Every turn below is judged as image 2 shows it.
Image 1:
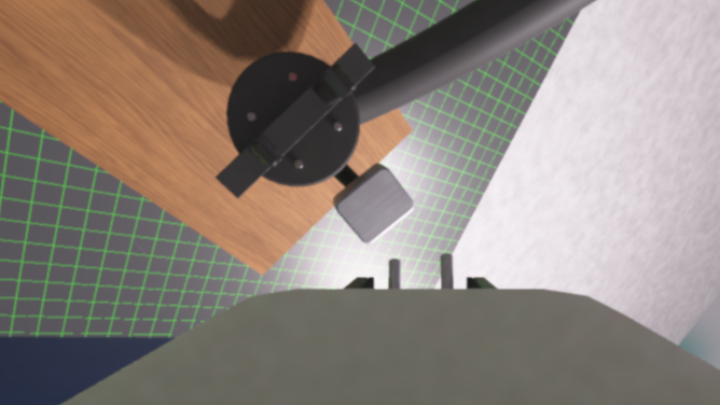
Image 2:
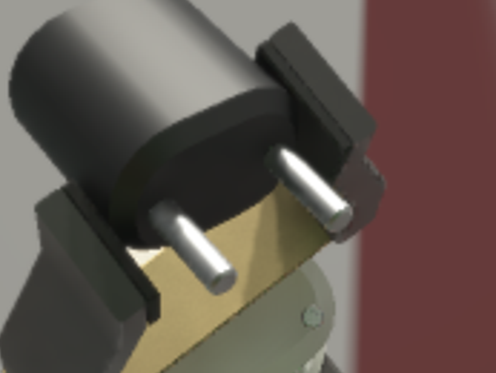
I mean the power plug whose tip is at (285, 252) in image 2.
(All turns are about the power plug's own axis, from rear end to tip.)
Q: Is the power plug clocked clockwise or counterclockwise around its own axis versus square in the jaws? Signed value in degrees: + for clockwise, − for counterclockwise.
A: 17

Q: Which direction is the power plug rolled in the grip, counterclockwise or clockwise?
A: Clockwise

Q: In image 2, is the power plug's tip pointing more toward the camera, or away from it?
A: Toward
